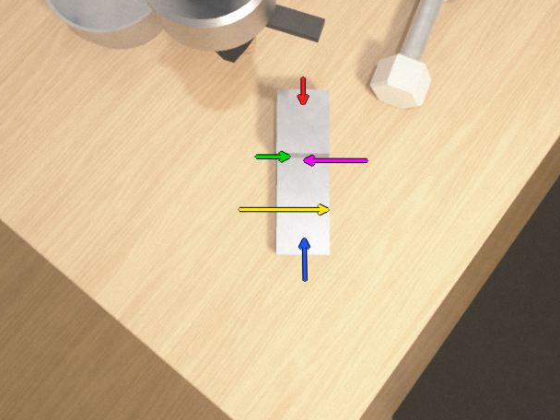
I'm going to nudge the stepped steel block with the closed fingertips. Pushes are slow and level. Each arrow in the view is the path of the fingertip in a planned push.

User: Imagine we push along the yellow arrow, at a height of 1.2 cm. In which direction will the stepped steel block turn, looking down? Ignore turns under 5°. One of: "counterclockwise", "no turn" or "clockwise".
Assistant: counterclockwise
